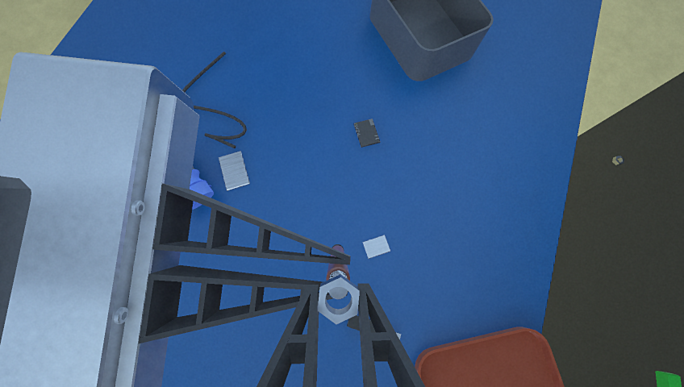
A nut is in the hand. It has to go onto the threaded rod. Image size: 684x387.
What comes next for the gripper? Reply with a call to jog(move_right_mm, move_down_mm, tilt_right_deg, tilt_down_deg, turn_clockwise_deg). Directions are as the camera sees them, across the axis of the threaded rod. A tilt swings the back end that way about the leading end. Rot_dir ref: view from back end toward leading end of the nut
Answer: jog(0.0, 0.0, 0, 0, 0)
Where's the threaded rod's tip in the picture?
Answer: (338, 289)
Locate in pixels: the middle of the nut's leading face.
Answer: (338, 295)
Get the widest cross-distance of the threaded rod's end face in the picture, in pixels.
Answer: 21 px
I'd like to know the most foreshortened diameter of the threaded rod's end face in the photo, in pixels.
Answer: 20 px
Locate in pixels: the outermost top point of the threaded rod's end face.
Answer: (338, 278)
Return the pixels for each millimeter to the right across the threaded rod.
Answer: 3.5
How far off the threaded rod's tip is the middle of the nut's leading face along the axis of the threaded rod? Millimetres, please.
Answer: Hard to tell when looking along the axis: probably 6 to 17 mm. A side view would help.
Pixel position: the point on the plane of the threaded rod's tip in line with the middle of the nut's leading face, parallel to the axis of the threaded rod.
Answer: (338, 289)
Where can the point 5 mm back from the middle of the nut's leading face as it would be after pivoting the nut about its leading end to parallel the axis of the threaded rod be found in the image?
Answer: (338, 300)
